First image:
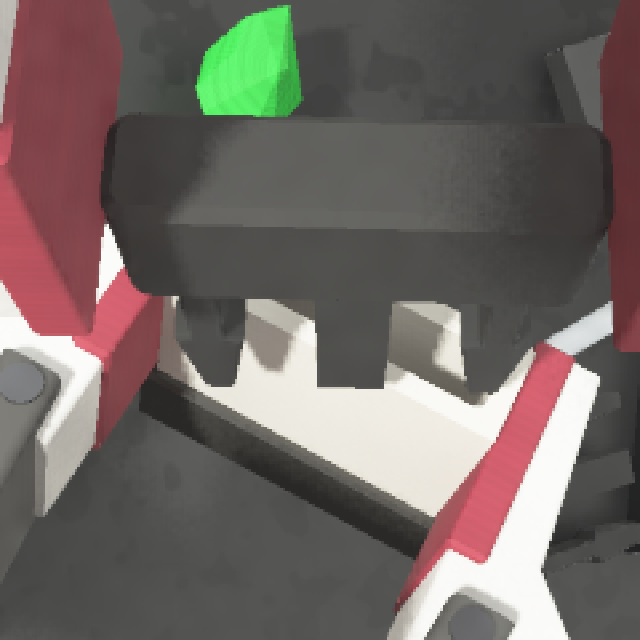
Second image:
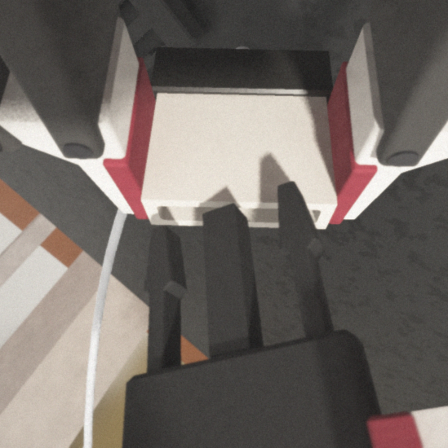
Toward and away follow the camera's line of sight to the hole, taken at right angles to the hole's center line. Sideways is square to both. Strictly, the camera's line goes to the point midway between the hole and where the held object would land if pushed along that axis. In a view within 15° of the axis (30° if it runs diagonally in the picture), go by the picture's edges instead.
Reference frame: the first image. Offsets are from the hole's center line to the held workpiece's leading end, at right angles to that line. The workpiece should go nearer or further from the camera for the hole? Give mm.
Further, 7 mm.
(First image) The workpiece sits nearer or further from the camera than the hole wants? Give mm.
Nearer, 7 mm.
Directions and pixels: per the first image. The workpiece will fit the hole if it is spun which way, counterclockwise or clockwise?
clockwise
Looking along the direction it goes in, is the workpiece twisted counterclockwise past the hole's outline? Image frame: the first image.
Yes.
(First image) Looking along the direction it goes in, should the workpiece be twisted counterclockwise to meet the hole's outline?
No.
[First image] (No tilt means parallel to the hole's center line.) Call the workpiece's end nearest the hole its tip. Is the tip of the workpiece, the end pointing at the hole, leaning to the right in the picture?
Yes
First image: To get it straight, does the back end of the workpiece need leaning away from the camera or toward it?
Away from the camera
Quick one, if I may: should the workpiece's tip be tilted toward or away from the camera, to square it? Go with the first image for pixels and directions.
Toward
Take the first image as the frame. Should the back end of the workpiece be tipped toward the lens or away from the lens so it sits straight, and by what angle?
Away from the lens, 7°
